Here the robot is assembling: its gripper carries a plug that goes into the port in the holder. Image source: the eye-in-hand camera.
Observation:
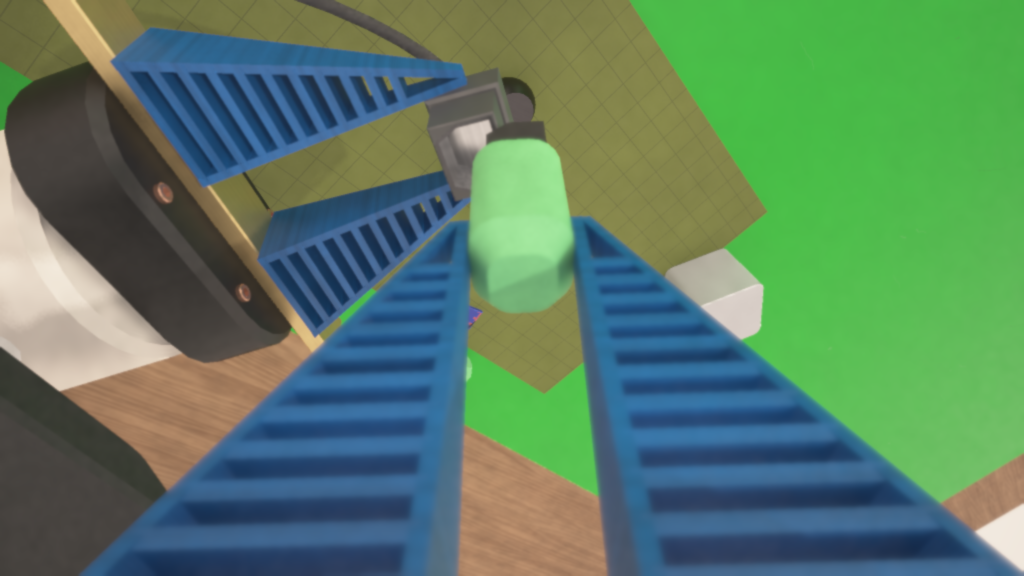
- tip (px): (515, 157)
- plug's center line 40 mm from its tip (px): (521, 262)
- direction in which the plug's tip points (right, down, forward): [-0.02, -0.66, 0.75]
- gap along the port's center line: 7.3 mm
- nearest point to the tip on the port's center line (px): (471, 174)
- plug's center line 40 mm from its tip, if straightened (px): (519, 263)
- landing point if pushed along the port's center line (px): (515, 142)
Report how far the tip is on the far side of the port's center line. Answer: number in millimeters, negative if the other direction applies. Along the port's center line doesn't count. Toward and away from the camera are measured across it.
-5.0
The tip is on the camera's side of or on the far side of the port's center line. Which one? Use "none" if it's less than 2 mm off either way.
camera's side
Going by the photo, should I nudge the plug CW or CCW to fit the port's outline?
Nudge it 13° CCW.
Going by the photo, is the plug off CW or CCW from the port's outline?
It's off 13° CW.
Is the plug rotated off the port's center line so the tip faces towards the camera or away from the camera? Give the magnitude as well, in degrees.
away, 1°
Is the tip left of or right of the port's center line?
right
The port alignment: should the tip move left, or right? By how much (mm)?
left, 10.4 mm
